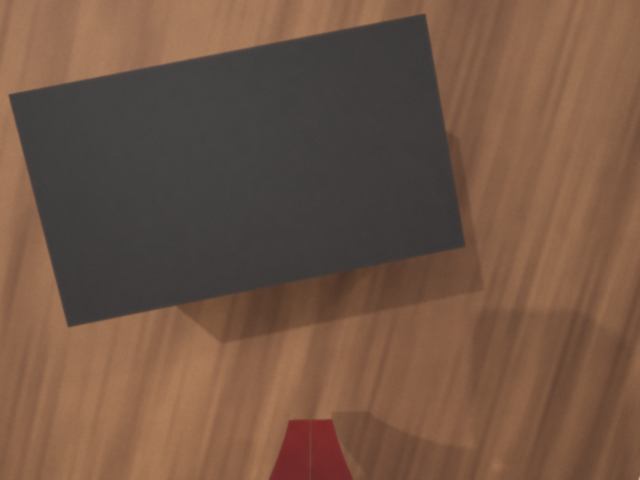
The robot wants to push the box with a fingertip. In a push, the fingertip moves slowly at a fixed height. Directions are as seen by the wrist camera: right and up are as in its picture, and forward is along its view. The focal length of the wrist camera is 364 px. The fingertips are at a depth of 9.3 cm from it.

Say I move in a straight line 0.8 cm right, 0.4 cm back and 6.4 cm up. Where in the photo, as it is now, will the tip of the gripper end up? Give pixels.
[343, 176]

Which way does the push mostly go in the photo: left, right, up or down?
up

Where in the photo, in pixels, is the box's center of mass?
[258, 182]

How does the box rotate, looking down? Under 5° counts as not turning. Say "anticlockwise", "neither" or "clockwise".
anticlockwise

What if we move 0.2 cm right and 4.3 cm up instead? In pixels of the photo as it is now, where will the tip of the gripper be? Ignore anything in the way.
[317, 262]

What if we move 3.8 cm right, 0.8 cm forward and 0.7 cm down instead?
[447, 439]
